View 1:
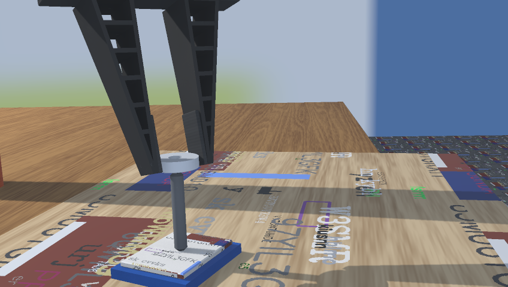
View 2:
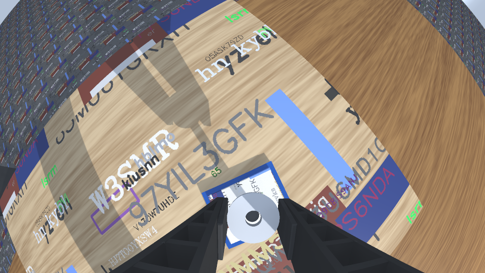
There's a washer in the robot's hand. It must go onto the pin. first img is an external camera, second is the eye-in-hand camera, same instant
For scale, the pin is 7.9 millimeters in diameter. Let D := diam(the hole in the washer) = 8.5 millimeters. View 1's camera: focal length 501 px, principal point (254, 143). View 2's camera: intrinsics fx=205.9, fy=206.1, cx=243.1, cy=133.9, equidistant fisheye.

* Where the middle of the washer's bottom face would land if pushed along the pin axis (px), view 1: (176, 172)
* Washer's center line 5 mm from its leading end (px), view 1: (175, 159)
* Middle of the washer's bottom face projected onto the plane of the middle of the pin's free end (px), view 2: (252, 215)
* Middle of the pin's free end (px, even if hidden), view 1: (176, 172)
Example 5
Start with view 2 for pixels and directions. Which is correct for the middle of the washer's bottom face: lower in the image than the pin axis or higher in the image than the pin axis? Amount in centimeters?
0.00 cm
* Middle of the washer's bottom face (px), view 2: (252, 216)
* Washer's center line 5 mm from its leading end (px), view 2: (253, 218)
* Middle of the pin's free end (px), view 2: (252, 215)
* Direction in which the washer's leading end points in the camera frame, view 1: [0.03, 0.98, 0.18]
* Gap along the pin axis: 0.28 cm
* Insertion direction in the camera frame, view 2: [-0.01, 0.23, 0.97]
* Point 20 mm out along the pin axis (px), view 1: (174, 139)
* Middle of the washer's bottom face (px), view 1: (176, 167)
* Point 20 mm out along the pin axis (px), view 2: (254, 222)
